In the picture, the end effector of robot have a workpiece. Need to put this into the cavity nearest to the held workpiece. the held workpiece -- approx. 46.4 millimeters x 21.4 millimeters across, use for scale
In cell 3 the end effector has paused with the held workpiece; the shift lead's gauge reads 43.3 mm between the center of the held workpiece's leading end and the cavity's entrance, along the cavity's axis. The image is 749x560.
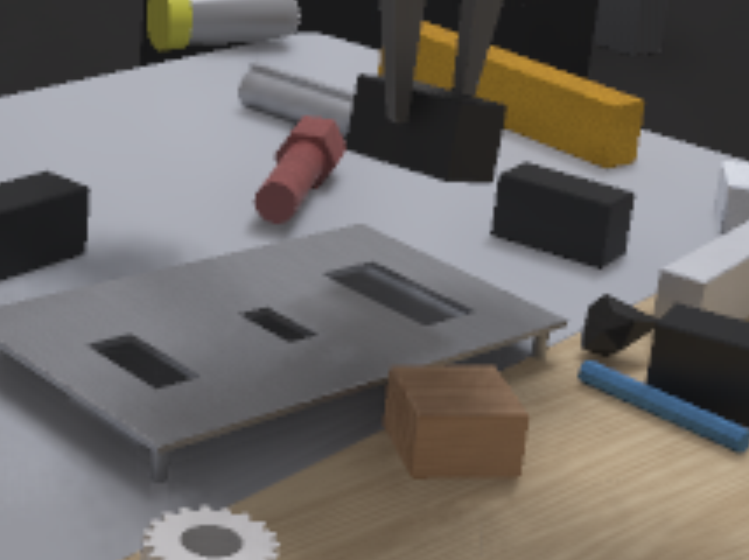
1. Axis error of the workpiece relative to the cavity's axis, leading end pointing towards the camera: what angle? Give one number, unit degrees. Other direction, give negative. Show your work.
If it were straight, the workpiece would be seen about 72° from end-on
It's seen about 82° from end-on
Its rear end leans 82 - 72 = 10° farther from the camera, so its leading end points closer to the camera
Answer: 10

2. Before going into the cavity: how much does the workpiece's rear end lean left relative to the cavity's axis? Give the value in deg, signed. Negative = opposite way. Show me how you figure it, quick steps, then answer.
Leading end at [417, 166]
20 mm back along its center line: [428, 105]
If it were straight, that would be at [424, 107]
The difference has a component of 3.6 px right
At about 3.16 px/mm, that's 3.6 / 3.16 = 1.1 mm
Its rear end leans asin(1.1 / 20) = 3° that way, so its leading end points left
Answer: -3

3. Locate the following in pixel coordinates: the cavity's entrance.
[397, 292]

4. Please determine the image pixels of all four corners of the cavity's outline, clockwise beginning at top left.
[321, 273], [372, 261], [476, 311], [425, 326]

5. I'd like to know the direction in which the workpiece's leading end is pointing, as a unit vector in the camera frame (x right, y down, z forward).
[-0.17, 0.98, 0.12]

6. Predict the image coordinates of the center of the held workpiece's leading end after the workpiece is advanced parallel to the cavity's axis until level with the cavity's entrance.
[402, 292]
